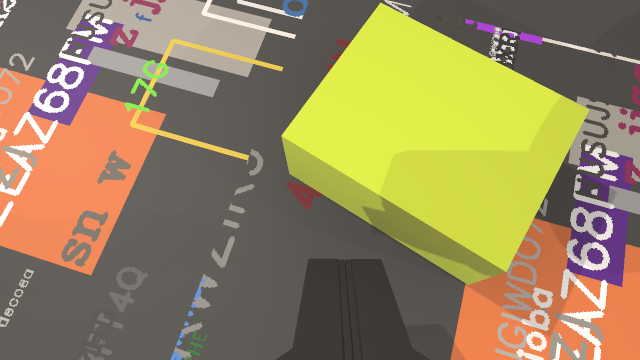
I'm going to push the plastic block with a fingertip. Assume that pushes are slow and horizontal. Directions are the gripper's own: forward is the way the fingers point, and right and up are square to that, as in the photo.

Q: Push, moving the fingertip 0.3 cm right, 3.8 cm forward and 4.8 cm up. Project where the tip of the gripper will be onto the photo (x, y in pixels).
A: [349, 99]

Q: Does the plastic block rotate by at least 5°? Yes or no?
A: Yes
